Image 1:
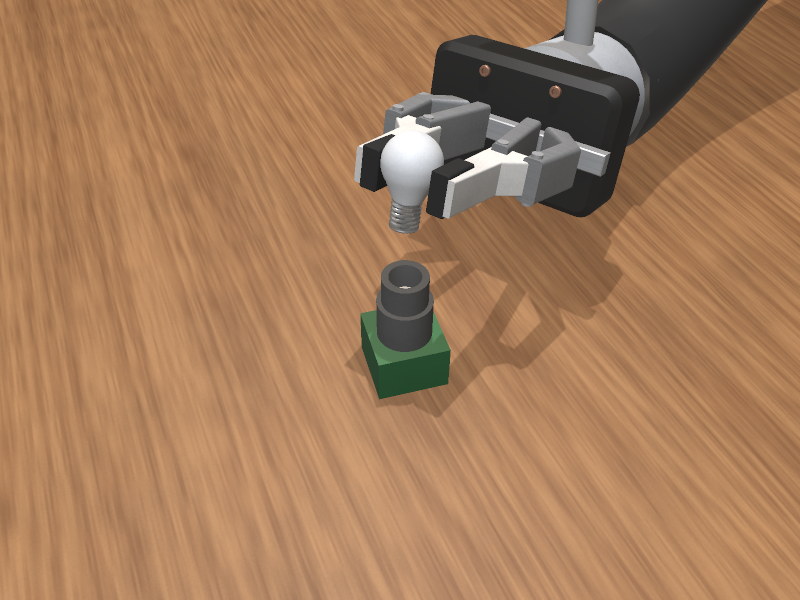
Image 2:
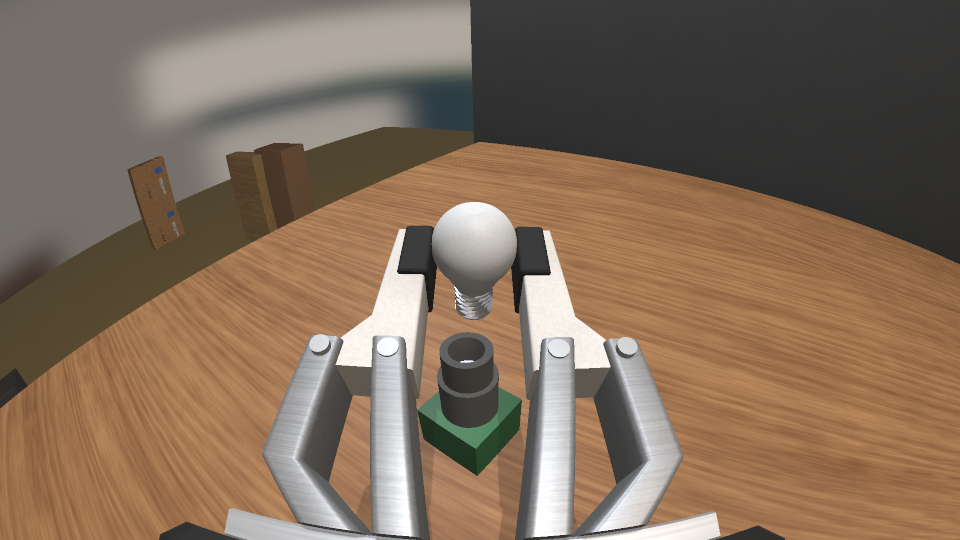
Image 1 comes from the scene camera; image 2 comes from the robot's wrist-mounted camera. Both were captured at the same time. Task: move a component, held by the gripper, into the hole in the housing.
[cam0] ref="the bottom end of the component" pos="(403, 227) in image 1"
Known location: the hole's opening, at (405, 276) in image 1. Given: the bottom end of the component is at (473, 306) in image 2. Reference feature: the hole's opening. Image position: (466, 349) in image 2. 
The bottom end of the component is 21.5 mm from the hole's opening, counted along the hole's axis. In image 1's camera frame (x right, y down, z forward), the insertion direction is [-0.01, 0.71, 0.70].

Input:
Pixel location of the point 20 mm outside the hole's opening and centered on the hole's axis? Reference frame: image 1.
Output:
(405, 237)

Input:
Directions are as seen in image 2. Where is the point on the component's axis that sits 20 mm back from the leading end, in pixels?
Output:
(474, 261)

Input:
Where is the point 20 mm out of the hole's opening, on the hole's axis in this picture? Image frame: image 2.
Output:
(463, 304)

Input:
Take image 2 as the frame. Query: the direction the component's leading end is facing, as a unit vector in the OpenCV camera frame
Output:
[-0.02, 0.71, 0.71]

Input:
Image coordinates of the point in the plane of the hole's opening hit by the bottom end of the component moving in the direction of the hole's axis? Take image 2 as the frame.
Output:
(475, 355)

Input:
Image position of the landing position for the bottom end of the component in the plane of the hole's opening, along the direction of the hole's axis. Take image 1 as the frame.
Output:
(403, 268)

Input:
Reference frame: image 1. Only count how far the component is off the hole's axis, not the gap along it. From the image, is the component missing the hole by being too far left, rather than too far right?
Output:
Yes

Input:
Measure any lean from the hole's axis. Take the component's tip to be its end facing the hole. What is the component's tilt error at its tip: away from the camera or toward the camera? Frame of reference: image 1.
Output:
The tip is off by 12.9° toward the camera.

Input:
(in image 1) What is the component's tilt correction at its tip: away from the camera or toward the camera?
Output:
The tip needs 12.9° away from the camera.

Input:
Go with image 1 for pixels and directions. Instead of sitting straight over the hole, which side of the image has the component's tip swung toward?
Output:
Left

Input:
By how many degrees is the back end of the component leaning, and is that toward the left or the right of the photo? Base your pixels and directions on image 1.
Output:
6.2°, toward the right.

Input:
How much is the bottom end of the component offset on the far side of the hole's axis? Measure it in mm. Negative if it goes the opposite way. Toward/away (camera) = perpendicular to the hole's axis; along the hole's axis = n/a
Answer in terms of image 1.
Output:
5

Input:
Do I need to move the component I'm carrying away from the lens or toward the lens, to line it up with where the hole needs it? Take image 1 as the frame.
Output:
I need to move it toward the lens.

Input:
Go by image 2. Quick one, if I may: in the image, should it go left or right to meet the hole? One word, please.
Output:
left

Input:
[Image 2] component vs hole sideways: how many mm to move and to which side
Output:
3 mm, left
